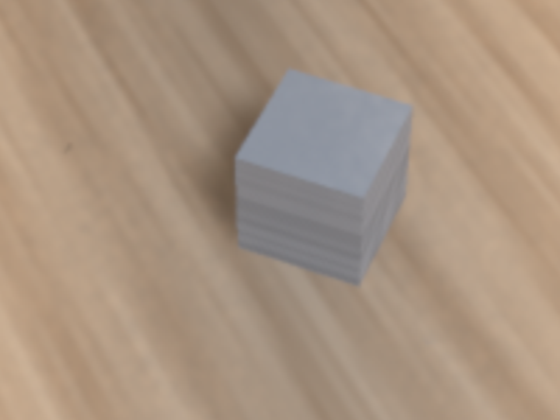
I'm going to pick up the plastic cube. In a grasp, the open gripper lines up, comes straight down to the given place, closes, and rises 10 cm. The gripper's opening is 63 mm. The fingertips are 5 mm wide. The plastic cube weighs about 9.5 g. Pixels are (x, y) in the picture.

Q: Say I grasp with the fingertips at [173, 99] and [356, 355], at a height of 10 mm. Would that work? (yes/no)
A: no
